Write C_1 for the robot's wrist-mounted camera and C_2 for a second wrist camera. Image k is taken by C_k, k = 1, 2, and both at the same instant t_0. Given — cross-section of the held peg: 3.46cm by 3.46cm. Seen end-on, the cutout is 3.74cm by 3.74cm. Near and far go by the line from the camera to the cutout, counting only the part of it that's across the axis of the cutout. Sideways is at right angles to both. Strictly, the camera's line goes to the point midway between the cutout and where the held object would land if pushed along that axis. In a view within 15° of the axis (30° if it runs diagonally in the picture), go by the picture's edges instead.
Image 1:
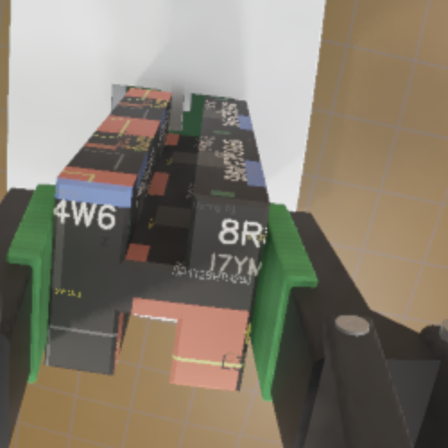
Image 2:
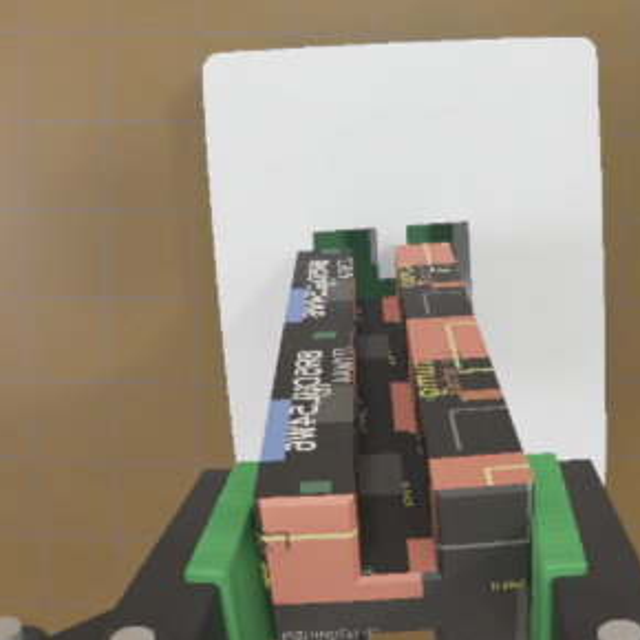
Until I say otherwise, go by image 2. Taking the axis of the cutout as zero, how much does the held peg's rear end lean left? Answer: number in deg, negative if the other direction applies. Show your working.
Leading end at [376, 316]
50 mm back along its center line: [384, 410]
If it were straight, that would be at [402, 376]
The difference has a component of 18.0 px left
At about 5.41 px/mm, that's 18.0 / 5.41 = 3.3 mm
Its rear end leans asin(3.3 / 50) = 4° that way, so its leading end points right
So: 4
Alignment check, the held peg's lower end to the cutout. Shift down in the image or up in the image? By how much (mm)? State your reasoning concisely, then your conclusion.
Leading end at [376, 316], cutout at [395, 303]
Gap along the axis ≈ 4.3 mm
Pushed straight in, it lands at [375, 312]
Its miss has a component of 8.3 px down in the image
Scale that way ≈ 4.09 px/mm
Offset = 8.3 / 4.09 = 2.0 mm
So: 2.0 mm up
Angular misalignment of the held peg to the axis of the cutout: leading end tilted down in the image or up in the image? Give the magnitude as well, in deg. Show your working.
Leading end at [376, 316]
50 mm back along its center line: [384, 410]
If it were straight, that would be at [402, 376]
The difference has a component of 33.5 px down in the image
At about 5.15 px/mm, that's 33.5 / 5.15 = 6.5 mm
Its rear end leans asin(6.5 / 50) = 7° that way, so its leading end points up in the image
So: 7° up
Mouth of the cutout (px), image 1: [167, 149]
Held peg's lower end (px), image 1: [182, 150]
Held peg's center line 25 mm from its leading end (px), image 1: [178, 170]
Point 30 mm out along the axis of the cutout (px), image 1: [151, 185]
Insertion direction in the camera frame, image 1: [0.20, -0.30, 0.93]
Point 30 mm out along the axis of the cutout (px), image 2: [411, 333]
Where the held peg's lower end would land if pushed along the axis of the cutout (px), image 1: [184, 145]
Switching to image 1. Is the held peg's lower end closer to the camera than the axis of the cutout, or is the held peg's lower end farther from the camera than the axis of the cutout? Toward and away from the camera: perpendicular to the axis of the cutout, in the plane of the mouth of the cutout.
Closer
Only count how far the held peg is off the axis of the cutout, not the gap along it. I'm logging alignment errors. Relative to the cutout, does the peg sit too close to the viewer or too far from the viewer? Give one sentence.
It sits too close to the viewer.
